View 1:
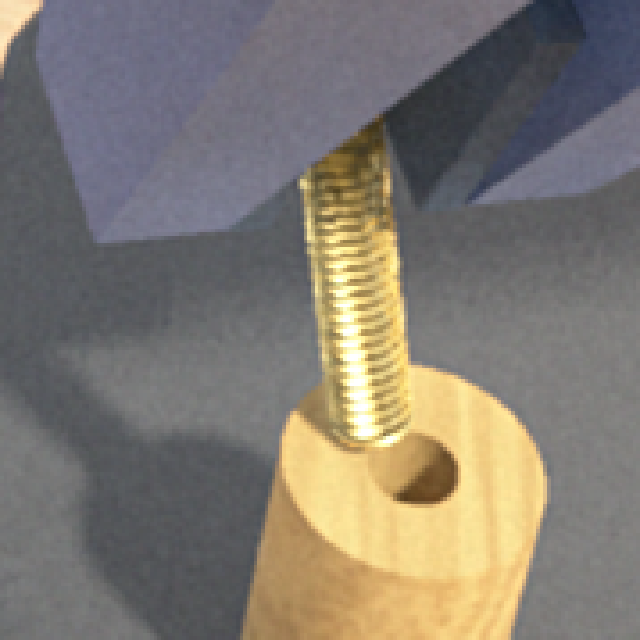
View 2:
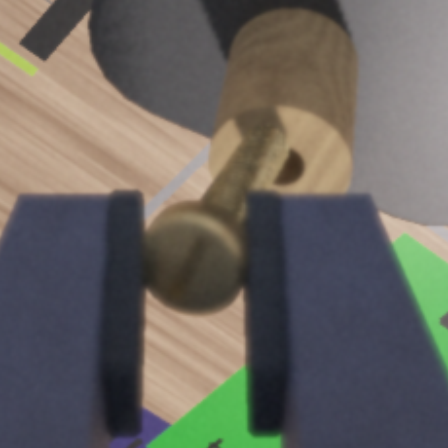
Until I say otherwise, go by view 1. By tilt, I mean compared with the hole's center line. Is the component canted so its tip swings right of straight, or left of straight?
Right

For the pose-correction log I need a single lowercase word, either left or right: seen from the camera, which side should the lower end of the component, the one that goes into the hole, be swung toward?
left

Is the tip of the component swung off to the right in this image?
Yes.

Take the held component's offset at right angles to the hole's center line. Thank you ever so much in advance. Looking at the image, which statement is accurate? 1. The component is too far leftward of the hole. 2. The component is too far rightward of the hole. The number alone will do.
1

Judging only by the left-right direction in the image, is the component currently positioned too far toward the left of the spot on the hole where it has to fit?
Yes

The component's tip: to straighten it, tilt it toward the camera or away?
Away, by 8°.

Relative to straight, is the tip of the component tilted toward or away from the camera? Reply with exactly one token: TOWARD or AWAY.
TOWARD

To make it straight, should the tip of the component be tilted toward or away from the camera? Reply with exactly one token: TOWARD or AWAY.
AWAY

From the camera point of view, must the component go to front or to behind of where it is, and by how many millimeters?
To front, 1.3 mm

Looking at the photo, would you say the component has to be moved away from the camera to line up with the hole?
No
